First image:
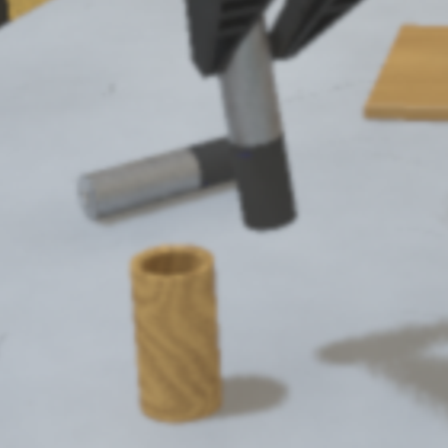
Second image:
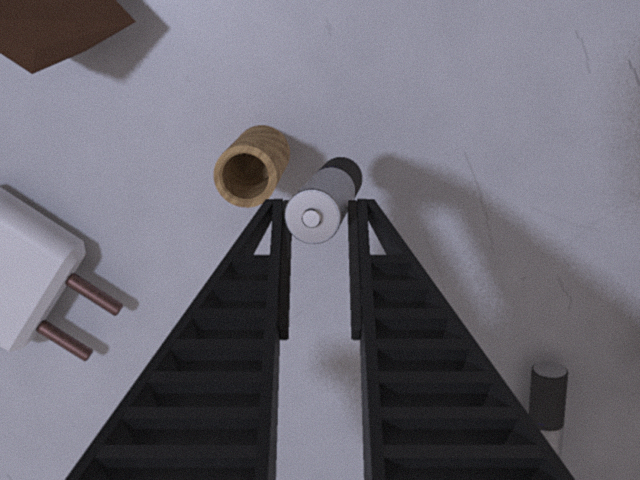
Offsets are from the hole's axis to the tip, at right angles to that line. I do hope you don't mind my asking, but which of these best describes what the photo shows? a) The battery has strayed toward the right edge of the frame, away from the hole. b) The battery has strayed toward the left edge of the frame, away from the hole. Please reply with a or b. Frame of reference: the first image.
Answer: a

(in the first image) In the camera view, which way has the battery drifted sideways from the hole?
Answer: To the right

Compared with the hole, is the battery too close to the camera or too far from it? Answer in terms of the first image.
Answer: Too far

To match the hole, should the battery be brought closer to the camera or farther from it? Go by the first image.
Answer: Closer

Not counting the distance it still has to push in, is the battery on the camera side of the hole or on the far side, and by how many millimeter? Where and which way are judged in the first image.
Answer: On the far side, 14.2 mm.

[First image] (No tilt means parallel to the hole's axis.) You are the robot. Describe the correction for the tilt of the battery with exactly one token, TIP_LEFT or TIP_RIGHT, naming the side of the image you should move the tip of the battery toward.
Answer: TIP_LEFT
